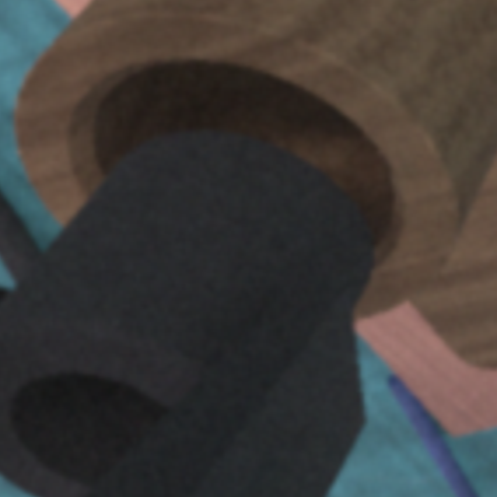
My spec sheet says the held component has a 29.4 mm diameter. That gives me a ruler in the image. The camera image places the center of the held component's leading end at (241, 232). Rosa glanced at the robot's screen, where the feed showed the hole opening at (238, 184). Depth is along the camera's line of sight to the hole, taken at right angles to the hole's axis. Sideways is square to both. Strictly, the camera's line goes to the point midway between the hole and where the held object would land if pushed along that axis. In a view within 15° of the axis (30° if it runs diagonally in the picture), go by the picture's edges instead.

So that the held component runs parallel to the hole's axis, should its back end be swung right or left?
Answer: right

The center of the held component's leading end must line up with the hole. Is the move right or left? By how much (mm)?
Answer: left, 3.1 mm

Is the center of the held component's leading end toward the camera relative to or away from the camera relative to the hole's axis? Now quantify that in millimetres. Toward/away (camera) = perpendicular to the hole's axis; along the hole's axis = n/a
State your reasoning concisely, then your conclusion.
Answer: Leading end at (241, 232), hole at (238, 184)
Gap along the axis ≈ 3.6 mm
Pushed straight in, it lands at (256, 209)
Its miss has a component of 15.0 px away from the camera
Scale that way ≈ 5.98 px/mm
Offset = 15.0 / 5.98 = 2.5 mm
Answer: away, 2.5 mm

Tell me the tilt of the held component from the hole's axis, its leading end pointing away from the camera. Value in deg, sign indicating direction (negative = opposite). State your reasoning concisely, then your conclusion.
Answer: If it were straight, the held component would be seen about 53° from end-on
It's seen about 51° from end-on
Its back end leans 53 - 51 = 2° toward the camera, so its leading end points away from the camera
Answer: 2
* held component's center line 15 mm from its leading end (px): (169, 337)
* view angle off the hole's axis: 52 degrees
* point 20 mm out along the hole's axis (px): (144, 327)
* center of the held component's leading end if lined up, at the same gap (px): (222, 207)
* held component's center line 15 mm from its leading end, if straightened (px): (172, 342)
